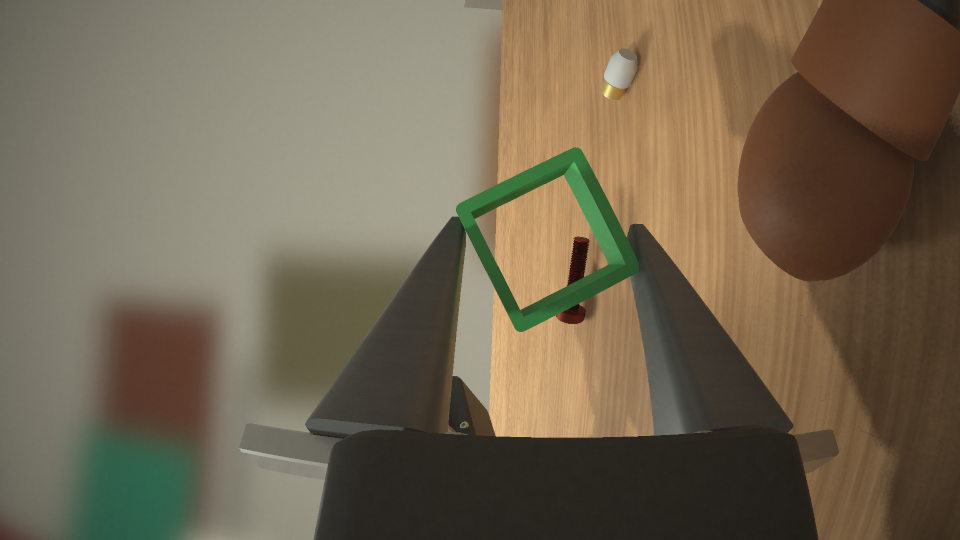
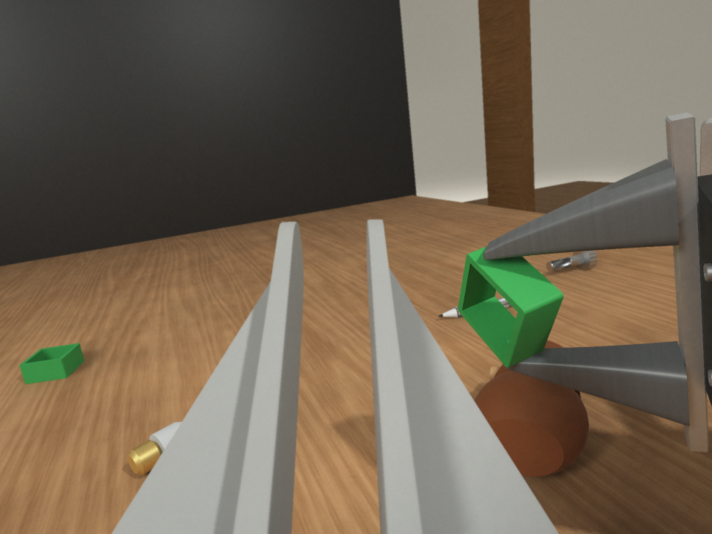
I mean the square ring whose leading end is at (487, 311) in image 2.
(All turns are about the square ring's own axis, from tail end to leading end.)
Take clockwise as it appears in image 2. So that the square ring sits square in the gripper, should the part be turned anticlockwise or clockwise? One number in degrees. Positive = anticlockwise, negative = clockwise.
29

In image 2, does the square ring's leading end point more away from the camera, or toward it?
toward

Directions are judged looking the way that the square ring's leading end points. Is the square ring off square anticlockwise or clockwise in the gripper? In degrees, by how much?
anticlockwise, 29 deg

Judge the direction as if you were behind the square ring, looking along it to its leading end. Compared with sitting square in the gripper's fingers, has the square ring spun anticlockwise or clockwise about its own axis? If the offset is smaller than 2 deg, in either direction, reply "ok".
anticlockwise
